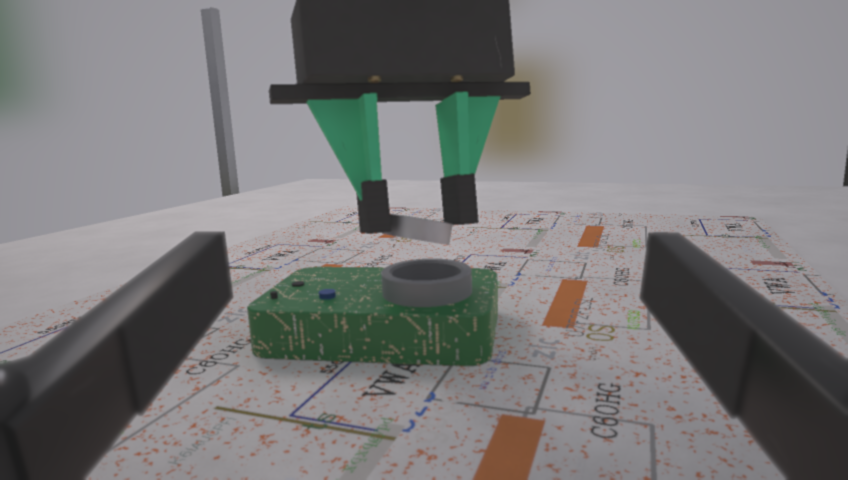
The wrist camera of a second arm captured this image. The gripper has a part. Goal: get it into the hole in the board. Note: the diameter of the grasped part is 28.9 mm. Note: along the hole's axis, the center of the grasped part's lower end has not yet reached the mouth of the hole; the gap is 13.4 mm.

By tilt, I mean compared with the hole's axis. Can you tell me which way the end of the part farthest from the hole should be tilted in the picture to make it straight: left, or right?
Left
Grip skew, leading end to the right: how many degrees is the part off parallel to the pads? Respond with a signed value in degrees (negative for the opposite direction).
-14
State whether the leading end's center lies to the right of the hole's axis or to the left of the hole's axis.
left
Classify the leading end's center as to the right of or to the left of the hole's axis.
left
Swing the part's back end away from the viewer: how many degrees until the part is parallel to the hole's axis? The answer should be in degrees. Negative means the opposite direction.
-12
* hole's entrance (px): (426, 269)
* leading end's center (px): (415, 239)
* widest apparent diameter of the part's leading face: 68 px
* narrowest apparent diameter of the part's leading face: 1 px
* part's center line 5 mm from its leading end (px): (417, 227)
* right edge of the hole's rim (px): (460, 268)
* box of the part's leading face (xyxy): [382, 233, 449, 244]
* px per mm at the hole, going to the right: 2.3
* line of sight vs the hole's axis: 74°
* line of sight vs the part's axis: 89°
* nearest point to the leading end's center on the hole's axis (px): (425, 239)
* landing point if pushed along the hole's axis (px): (417, 269)
